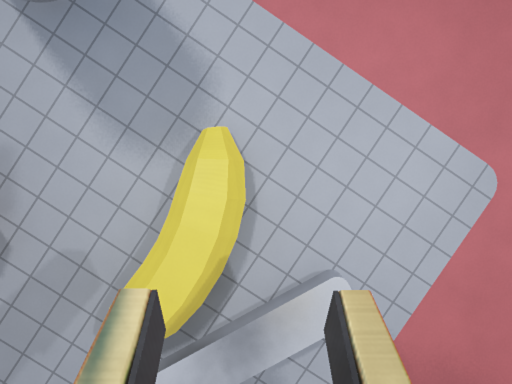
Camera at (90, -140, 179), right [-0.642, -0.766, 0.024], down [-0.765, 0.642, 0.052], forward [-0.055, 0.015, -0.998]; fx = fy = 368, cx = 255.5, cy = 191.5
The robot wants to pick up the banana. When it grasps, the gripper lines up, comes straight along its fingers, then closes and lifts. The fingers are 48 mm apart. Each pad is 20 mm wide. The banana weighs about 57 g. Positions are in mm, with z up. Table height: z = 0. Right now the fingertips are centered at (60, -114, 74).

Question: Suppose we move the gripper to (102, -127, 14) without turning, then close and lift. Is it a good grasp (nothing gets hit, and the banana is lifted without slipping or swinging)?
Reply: Yes.
